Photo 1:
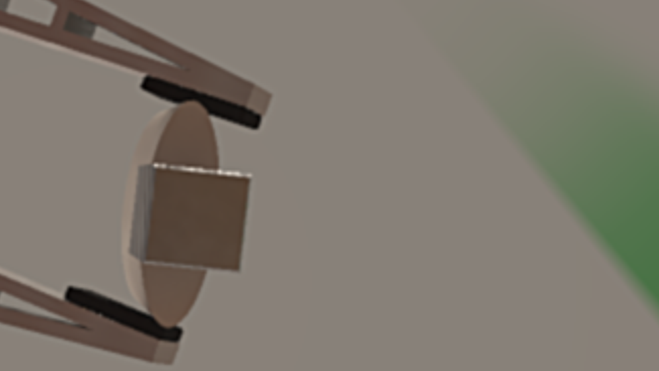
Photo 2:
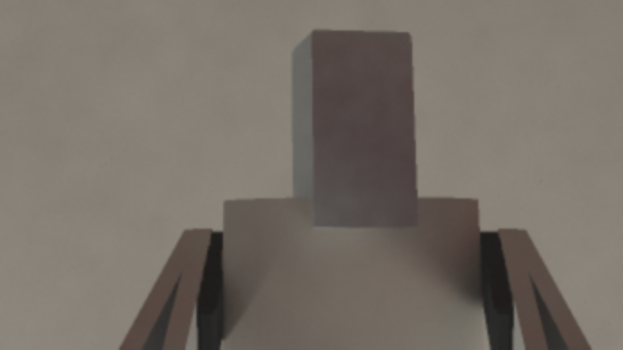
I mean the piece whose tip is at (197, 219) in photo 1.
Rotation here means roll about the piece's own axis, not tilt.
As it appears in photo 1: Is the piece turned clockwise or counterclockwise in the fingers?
counterclockwise
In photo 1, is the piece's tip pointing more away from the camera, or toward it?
toward
